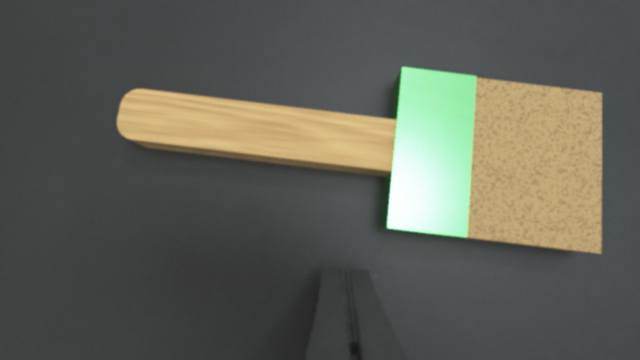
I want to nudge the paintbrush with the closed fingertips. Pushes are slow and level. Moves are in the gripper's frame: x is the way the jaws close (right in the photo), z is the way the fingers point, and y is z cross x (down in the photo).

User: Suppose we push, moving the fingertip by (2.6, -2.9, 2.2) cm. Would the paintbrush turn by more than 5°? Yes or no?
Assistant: Yes

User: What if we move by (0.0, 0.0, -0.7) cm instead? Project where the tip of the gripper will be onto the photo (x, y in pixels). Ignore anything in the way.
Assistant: (346, 290)

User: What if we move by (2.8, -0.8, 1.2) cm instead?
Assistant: (422, 231)
